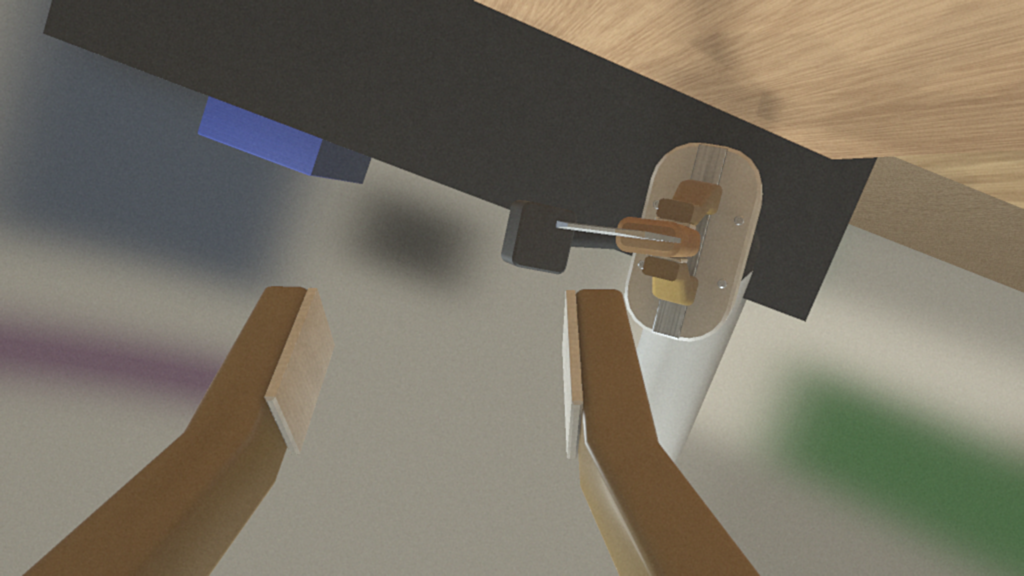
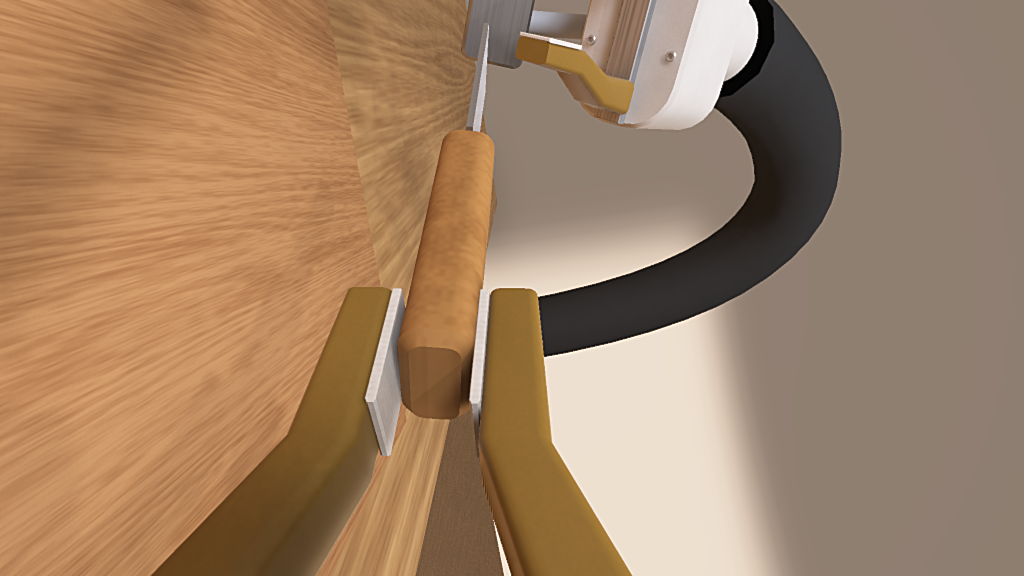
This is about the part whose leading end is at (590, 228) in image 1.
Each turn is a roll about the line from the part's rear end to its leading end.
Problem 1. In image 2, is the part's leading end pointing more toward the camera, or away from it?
Away
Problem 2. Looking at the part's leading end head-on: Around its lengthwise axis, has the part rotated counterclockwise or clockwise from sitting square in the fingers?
Counterclockwise
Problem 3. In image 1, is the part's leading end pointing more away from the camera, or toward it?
Toward
